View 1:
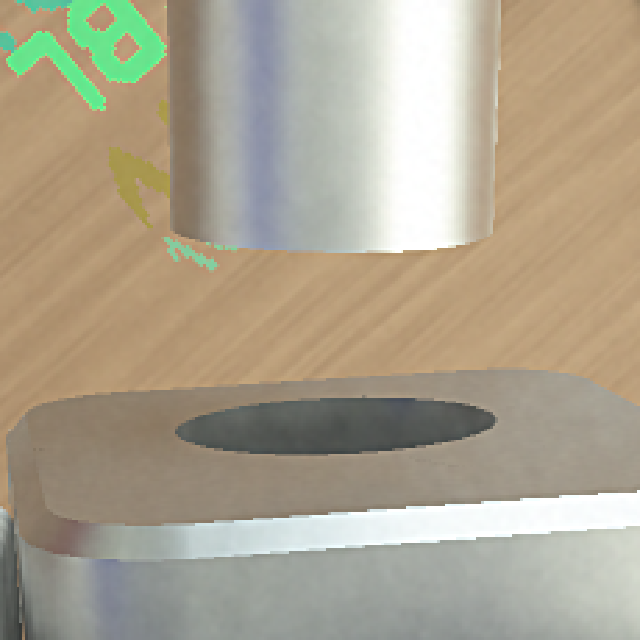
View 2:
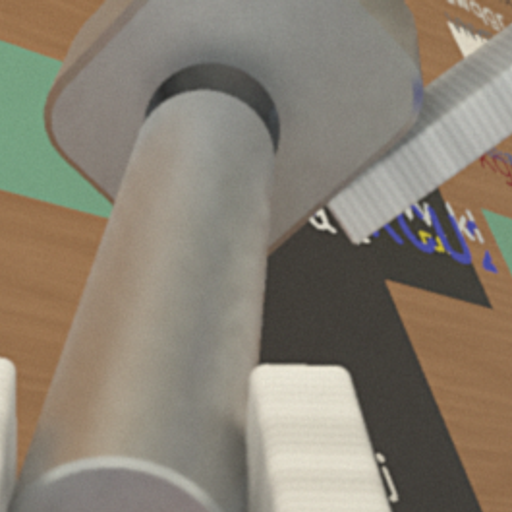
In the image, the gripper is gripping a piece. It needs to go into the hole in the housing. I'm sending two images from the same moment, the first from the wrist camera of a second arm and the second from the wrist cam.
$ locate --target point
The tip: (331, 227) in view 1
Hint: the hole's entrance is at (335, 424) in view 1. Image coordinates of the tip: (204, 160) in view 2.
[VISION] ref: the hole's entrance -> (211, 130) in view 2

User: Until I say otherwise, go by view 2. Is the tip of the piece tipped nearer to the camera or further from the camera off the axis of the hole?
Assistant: further
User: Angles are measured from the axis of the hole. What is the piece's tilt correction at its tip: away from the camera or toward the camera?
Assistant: The tip needs 4° toward the camera.
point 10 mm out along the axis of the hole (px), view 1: (329, 261)
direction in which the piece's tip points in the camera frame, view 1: [-0.01, 0.94, 0.35]
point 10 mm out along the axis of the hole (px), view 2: (206, 156)
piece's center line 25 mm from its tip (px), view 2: (191, 221)
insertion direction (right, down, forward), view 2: [0.10, -0.55, 0.83]
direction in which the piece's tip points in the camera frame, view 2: [0.09, -0.49, 0.87]
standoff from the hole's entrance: 12 mm
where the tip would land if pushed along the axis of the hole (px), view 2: (210, 130)
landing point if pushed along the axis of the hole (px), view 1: (338, 423)
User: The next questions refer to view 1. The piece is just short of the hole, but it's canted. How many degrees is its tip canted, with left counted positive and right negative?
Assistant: +3°
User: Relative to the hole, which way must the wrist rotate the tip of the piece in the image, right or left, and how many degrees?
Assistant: Right, 3 degrees
